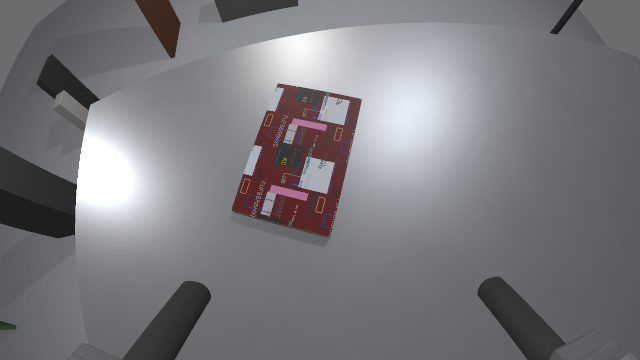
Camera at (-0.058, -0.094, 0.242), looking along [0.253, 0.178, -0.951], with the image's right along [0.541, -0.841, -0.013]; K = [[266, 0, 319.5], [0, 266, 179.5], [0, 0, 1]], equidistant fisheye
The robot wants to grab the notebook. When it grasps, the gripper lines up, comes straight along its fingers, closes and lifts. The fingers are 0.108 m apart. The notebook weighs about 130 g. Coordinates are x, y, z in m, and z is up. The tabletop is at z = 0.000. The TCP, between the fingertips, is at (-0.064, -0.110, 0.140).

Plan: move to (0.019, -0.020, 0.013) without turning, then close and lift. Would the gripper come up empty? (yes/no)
yes
